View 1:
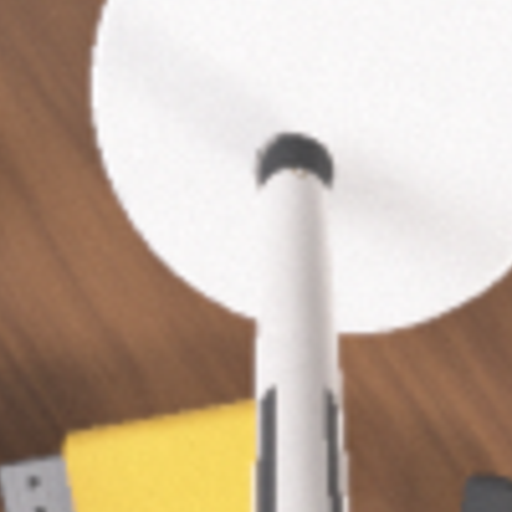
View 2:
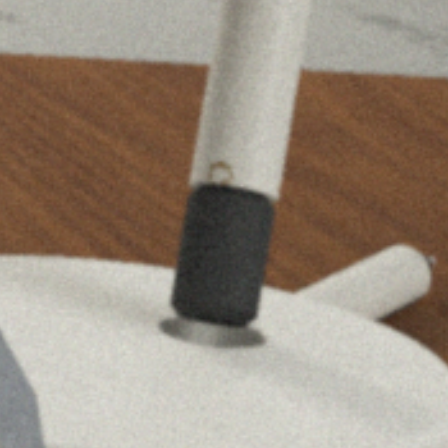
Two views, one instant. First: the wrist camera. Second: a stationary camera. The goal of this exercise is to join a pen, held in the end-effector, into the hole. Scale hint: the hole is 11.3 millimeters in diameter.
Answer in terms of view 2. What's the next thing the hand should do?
Tilt the pen's back end 3° left and 23° toward the camera, pivoting on its leading end. Shift the pen 0.13 cm away from the camera. Then push it straight in.
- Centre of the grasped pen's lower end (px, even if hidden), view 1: (293, 162)
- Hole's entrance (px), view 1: (293, 171)
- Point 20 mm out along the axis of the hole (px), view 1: (287, 172)
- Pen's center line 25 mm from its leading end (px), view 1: (294, 236)
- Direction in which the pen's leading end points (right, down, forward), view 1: [0.03, -0.39, 0.92]
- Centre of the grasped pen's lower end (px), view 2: (211, 320)
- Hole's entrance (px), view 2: (213, 331)
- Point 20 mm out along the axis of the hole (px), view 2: (236, 144)
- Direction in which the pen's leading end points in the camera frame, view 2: [-0.16, 0.96, -0.22]
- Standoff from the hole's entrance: 0.16 cm
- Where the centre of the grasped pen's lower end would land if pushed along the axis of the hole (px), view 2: (210, 334)
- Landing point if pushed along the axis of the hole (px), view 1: (293, 162)

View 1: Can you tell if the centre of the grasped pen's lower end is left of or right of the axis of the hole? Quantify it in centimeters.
0.00 cm
